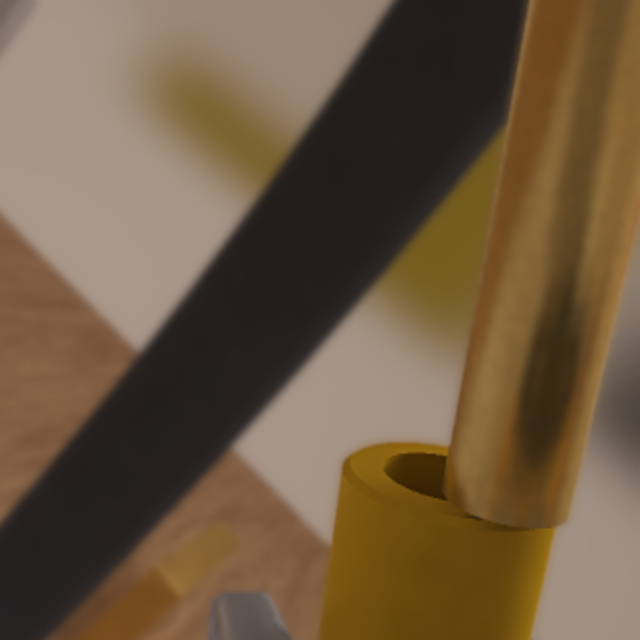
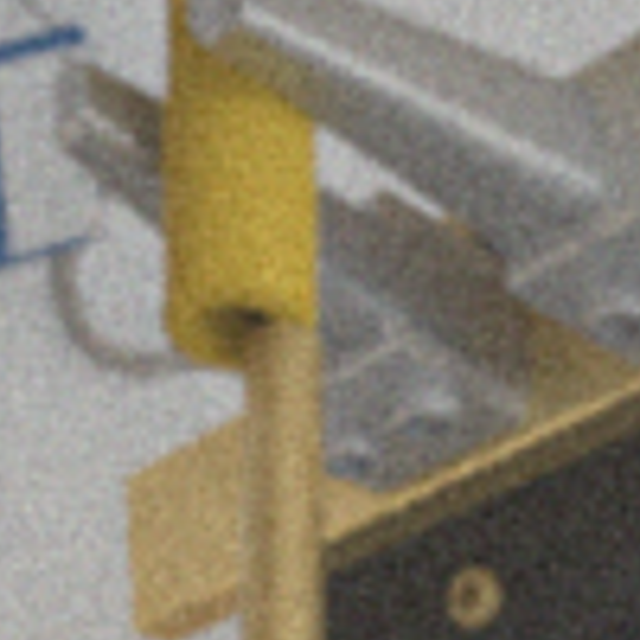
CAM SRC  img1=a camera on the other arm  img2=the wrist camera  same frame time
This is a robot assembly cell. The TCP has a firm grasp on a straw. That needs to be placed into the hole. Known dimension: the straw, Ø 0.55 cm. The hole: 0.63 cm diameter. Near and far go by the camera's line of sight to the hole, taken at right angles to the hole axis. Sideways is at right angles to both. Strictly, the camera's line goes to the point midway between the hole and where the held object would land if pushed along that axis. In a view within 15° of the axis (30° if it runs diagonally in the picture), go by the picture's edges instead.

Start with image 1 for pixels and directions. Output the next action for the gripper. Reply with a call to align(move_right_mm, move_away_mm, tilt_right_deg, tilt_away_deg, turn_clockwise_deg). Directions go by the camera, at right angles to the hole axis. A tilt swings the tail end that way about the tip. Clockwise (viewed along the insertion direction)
align(-2.7, 1.9, 0, 0, 0)
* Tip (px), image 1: (503, 501)
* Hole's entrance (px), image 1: (445, 476)
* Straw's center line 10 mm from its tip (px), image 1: (542, 309)
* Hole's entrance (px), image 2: (238, 332)
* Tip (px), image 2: (283, 348)
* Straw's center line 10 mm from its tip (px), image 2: (282, 485)
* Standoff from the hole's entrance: 0 mm
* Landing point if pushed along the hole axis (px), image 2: (283, 346)
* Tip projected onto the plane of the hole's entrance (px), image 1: (502, 503)
